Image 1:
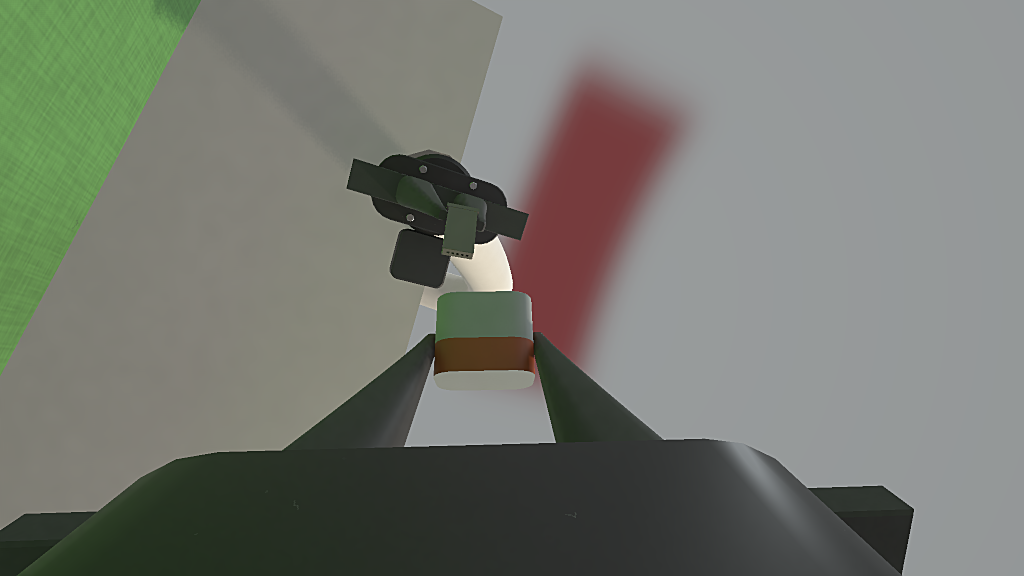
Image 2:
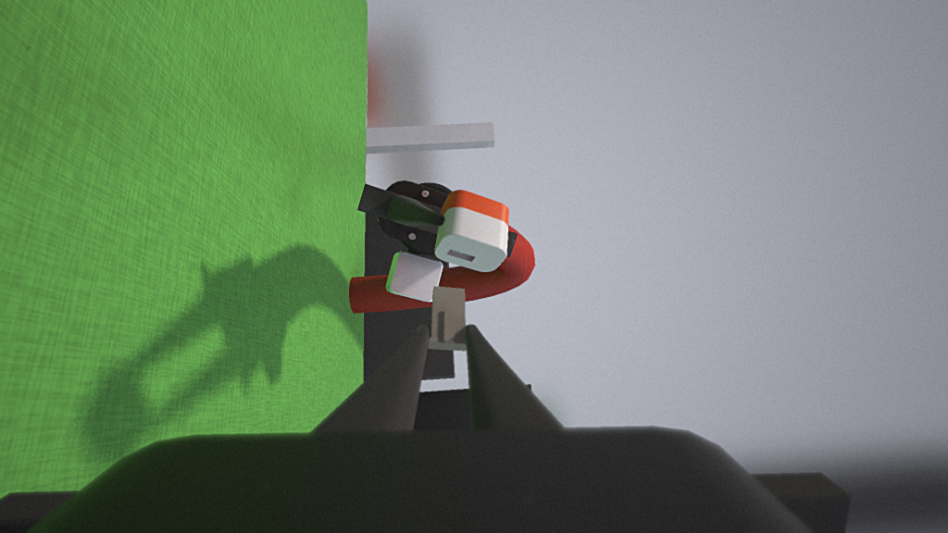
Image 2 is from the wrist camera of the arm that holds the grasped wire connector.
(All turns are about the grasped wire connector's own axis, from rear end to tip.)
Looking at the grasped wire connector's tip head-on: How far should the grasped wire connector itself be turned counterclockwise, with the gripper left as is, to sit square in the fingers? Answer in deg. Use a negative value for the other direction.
-8
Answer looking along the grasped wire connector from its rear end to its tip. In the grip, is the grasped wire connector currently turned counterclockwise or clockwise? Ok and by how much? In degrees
Clockwise, 8°
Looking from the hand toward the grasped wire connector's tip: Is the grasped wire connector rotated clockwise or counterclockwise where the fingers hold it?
Clockwise
